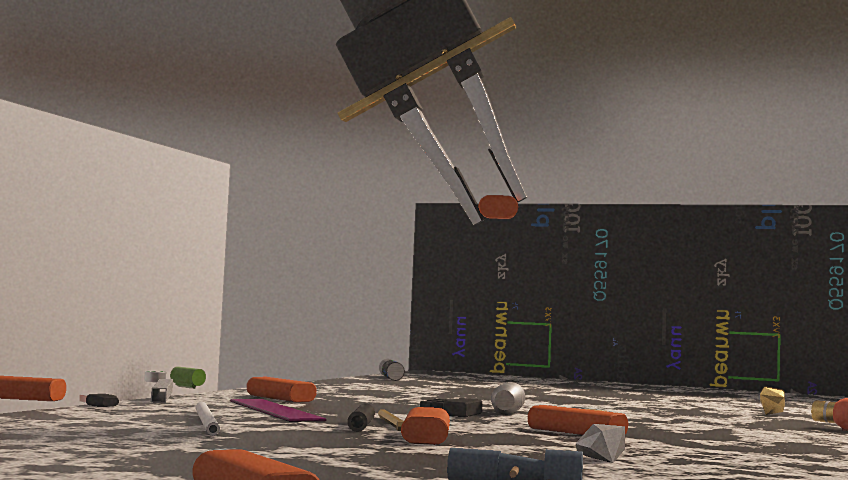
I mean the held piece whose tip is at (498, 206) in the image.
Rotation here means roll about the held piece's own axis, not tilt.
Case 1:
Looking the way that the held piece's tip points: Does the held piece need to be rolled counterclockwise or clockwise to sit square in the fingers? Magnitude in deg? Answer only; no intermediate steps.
clockwise, 29.9°
